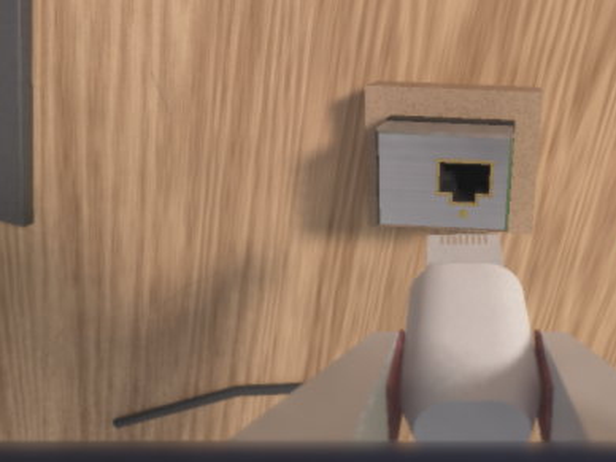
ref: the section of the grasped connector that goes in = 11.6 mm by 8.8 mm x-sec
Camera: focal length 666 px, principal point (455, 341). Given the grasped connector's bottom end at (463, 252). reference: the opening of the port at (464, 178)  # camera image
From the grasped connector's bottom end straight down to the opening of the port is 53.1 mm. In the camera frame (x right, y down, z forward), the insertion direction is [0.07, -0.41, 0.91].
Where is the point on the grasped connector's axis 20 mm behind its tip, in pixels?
(466, 314)

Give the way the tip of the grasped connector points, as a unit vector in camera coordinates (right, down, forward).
[-0.01, -0.55, 0.83]

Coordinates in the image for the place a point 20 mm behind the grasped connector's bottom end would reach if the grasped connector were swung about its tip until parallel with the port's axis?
(455, 293)

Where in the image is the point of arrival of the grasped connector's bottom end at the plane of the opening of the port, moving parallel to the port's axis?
(475, 187)

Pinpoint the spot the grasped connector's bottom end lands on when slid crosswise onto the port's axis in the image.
(447, 239)

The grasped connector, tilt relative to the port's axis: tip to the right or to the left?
left

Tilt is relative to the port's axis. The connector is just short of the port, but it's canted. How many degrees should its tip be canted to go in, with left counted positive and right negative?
-4°

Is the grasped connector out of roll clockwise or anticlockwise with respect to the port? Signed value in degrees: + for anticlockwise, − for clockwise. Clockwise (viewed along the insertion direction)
2

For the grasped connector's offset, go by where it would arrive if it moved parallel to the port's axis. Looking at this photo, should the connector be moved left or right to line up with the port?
It should be moved left.

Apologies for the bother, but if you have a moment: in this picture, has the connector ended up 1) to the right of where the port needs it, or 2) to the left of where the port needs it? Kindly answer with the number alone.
1

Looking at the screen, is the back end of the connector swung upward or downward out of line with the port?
downward

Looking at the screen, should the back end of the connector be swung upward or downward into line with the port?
upward

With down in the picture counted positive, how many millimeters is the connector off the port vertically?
2.1 mm

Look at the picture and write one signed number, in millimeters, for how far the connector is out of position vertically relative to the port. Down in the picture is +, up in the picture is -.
+2.1 mm

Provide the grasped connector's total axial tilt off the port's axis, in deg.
10
